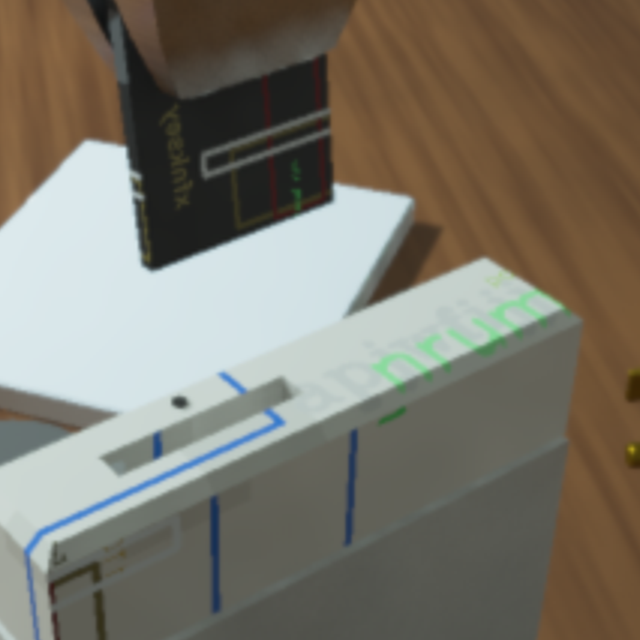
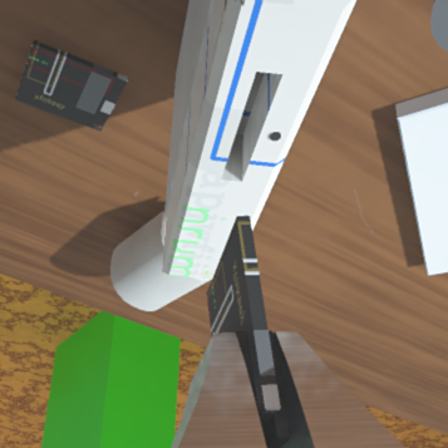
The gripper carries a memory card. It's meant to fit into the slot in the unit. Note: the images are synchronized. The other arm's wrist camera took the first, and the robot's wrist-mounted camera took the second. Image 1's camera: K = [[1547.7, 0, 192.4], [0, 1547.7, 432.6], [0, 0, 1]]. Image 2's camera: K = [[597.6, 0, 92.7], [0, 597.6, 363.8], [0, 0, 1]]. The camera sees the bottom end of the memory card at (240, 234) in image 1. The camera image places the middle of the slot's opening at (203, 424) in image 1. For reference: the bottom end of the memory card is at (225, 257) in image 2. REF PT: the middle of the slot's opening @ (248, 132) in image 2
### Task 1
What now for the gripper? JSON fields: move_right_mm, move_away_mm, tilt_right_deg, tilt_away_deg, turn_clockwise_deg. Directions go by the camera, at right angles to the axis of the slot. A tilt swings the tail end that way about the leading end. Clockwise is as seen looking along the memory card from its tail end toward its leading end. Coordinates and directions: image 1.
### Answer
{"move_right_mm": -4.4, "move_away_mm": 0.3, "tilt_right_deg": 4, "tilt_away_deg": -7, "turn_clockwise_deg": 0}
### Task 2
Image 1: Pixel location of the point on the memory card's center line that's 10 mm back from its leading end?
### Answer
(232, 145)
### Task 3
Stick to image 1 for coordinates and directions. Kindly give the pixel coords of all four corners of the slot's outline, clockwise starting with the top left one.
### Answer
(97, 456), (282, 375), (304, 393), (118, 477)
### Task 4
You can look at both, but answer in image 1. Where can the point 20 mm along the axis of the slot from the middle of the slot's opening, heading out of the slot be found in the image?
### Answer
(200, 279)
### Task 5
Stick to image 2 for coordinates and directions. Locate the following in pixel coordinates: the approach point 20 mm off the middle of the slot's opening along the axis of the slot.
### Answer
(247, 220)
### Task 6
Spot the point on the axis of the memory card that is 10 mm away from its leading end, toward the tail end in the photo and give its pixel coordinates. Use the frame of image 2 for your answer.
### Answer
(232, 308)
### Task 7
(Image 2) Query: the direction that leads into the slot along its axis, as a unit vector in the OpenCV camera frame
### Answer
[0.11, -0.91, 0.40]
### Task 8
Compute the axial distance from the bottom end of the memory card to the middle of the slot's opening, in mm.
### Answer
26
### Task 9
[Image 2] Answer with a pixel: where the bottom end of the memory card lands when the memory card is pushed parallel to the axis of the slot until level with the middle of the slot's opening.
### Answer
(229, 144)
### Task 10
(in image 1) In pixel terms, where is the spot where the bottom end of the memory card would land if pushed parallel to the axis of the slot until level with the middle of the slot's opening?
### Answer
(241, 425)
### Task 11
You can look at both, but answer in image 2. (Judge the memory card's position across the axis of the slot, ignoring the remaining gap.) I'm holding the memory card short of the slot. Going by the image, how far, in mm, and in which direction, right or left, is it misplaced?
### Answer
3 mm, left
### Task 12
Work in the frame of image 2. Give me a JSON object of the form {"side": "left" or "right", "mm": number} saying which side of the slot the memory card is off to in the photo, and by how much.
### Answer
{"side": "left", "mm": 3}
